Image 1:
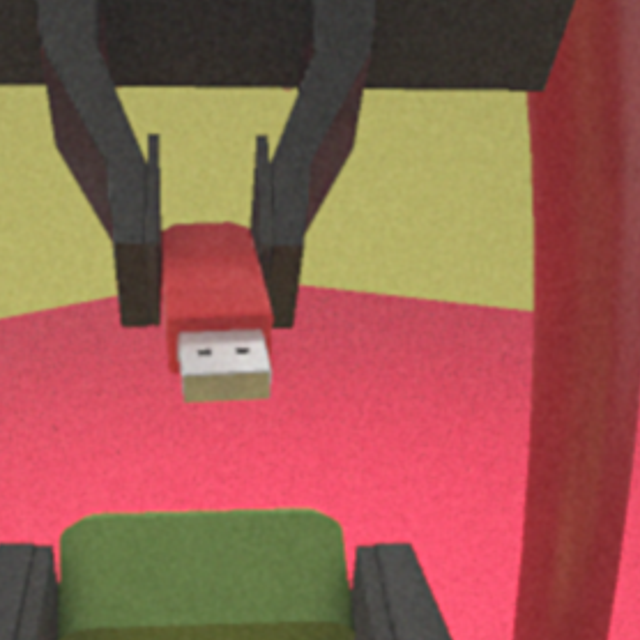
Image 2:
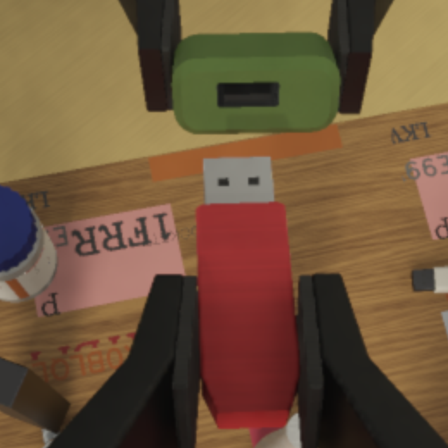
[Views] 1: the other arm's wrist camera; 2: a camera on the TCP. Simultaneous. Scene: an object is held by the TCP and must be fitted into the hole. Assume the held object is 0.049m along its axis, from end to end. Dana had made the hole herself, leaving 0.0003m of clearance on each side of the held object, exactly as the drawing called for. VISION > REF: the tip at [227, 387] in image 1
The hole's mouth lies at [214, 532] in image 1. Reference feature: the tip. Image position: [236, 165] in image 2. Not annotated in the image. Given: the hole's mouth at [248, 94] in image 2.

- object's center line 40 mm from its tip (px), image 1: [206, 264]
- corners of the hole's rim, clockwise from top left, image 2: [216, 83], [279, 81], [279, 106], [217, 107]
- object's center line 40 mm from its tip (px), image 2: [249, 364]
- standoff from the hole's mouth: 24.5 mm
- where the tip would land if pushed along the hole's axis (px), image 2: [233, 108]
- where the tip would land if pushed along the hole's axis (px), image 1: [237, 543]
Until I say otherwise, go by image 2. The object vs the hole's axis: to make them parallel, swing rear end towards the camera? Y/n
yes
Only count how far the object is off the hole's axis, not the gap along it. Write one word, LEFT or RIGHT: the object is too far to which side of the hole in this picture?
LEFT
